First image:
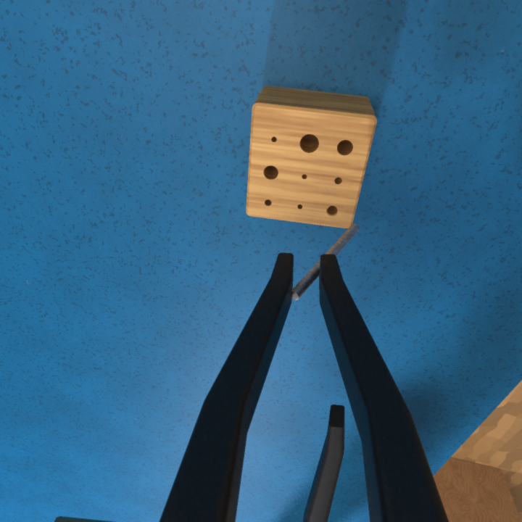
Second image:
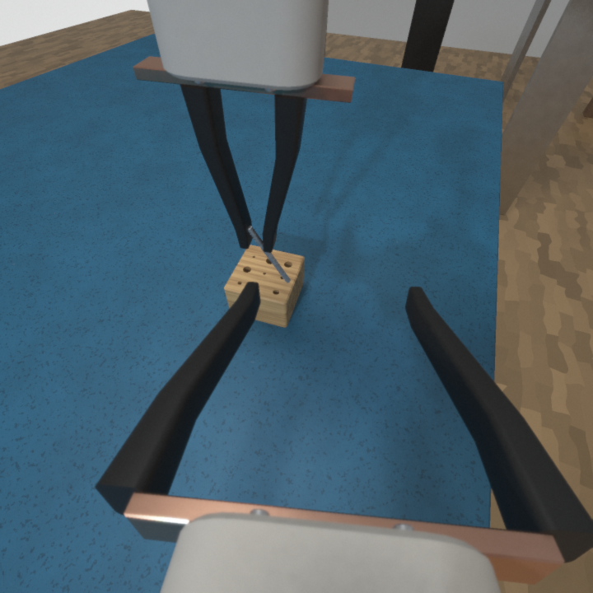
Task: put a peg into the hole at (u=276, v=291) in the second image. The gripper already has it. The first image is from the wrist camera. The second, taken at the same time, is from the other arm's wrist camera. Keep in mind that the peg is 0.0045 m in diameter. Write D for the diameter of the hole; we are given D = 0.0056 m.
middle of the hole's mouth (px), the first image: [332, 210]
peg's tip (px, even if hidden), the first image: [355, 227]
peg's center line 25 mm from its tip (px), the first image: [333, 251]
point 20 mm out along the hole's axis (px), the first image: [332, 229]
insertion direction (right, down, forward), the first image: [0.13, -0.57, 0.81]
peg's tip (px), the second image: [288, 281]
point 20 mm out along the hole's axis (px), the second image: [275, 277]
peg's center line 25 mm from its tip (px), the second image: [274, 261]
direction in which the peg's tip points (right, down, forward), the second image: [0.45, 0.61, 0.66]
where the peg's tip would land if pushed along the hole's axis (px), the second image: [288, 293]
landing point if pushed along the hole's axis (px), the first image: [353, 211]
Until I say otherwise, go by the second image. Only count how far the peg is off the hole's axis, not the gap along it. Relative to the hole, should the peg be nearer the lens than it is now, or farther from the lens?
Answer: Farther
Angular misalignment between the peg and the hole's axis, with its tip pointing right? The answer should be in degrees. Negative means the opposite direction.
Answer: +27
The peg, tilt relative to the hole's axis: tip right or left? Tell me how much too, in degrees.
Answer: 27° right
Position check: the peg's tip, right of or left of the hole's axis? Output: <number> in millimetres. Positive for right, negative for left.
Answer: +11.2
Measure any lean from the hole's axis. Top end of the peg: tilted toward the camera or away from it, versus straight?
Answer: Away
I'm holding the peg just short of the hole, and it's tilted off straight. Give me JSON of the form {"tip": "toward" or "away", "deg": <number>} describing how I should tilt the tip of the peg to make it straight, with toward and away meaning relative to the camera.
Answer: {"tip": "away", "deg": 5}
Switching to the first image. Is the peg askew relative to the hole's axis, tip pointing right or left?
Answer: right
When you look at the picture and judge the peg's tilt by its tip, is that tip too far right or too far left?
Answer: The tip is too far right.
